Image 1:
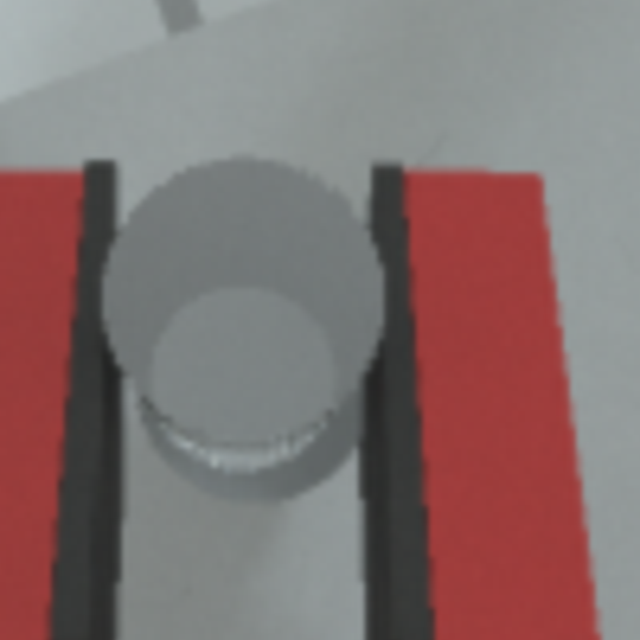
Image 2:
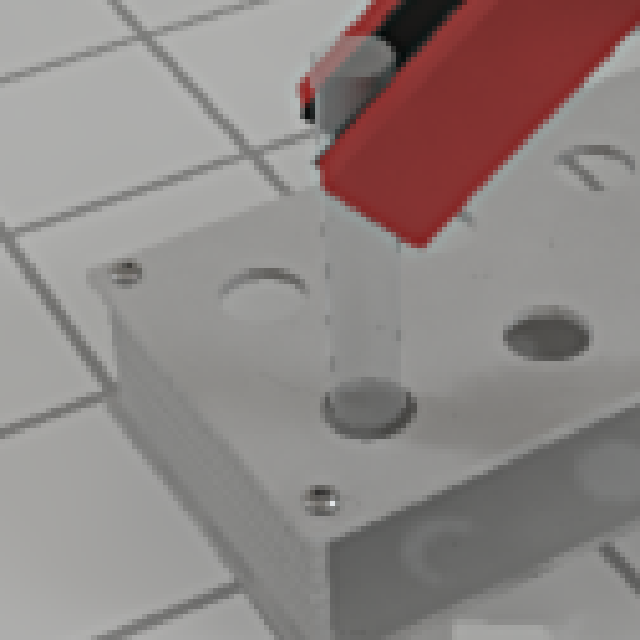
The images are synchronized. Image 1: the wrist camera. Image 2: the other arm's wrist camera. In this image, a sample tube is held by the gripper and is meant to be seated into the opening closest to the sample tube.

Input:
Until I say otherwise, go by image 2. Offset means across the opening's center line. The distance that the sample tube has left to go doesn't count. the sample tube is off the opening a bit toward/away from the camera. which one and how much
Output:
toward, 1 mm
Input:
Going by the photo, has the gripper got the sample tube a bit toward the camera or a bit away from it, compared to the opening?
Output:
A bit toward the camera, 1 mm.
